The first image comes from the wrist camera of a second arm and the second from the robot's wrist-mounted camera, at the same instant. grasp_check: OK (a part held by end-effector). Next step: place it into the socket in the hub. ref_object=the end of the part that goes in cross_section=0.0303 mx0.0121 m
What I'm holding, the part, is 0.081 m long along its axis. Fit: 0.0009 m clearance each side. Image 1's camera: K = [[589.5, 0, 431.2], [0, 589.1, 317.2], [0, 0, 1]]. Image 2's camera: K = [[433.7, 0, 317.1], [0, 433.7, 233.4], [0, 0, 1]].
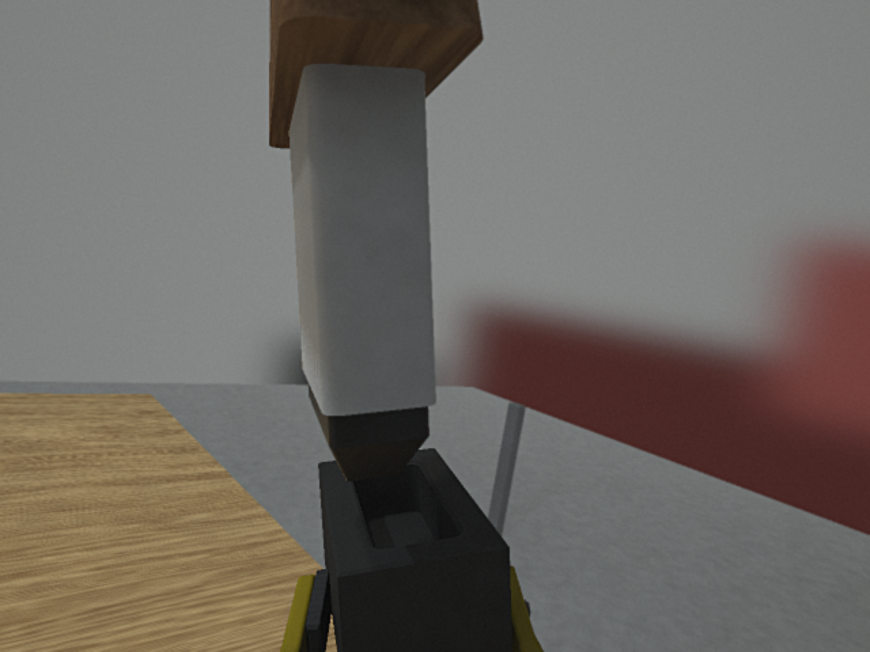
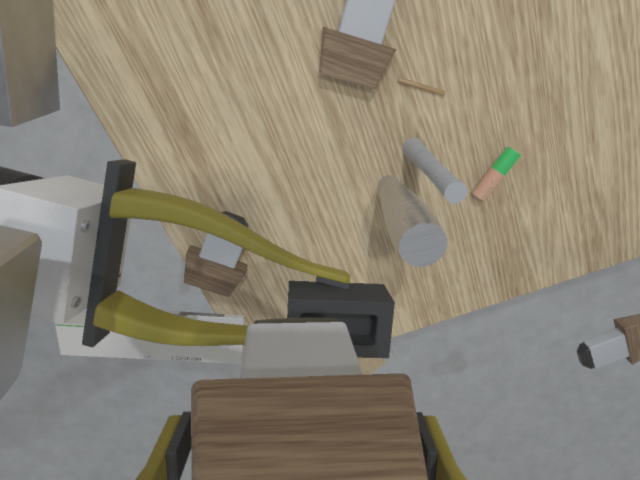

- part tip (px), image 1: (362, 457)
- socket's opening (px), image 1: (399, 497)
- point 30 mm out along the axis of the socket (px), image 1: (390, 331)
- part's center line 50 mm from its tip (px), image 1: (345, 95)
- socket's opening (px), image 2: (338, 330)
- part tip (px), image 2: (295, 326)
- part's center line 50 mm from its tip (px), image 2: (303, 411)
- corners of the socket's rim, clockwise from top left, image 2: (300, 313), (377, 315), (375, 346), (298, 344)
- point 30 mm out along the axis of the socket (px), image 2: (346, 368)
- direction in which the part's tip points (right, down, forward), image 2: [-0.09, -0.24, 0.97]
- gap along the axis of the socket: 1.51 cm
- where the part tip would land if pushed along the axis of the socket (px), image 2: (295, 310)
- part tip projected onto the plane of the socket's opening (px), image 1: (368, 556)
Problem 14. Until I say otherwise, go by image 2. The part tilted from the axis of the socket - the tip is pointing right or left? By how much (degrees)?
left, 2°
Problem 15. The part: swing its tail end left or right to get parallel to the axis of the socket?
left
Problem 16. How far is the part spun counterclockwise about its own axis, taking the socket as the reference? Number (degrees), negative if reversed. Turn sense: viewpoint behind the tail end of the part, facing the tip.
2
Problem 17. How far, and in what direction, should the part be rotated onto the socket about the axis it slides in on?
2 degrees clockwise
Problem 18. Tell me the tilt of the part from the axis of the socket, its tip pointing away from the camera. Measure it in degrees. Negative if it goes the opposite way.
-1
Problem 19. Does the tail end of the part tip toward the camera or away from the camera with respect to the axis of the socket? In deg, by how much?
away, 1°
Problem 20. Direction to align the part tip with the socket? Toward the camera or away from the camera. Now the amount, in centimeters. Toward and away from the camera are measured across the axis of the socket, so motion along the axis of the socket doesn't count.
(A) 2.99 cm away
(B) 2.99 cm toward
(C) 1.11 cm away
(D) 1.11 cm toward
C
